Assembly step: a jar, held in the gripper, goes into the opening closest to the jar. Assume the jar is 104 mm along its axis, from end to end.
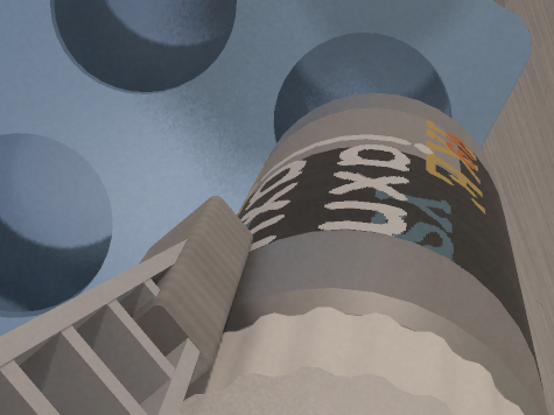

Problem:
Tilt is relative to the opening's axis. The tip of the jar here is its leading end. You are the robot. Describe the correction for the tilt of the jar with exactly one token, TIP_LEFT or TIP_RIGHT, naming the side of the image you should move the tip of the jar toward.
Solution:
TIP_LEFT
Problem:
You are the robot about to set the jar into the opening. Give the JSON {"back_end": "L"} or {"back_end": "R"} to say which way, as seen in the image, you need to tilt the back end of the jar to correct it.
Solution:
{"back_end": "R"}
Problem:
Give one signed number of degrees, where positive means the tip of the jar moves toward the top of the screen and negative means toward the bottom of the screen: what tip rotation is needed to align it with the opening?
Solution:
-7
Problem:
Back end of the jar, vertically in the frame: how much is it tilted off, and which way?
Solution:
7°, down
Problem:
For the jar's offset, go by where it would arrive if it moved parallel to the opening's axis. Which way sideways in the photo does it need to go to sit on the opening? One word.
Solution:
right
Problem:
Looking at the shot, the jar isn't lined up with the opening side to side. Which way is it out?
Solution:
Left
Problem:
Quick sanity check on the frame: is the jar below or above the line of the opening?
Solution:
Below
